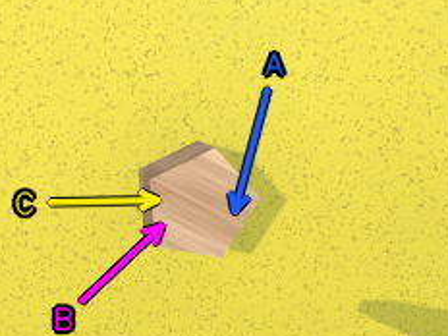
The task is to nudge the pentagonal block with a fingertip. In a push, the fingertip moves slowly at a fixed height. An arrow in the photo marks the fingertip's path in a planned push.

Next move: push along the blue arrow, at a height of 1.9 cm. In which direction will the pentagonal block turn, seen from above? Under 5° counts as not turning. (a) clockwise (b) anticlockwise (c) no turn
a
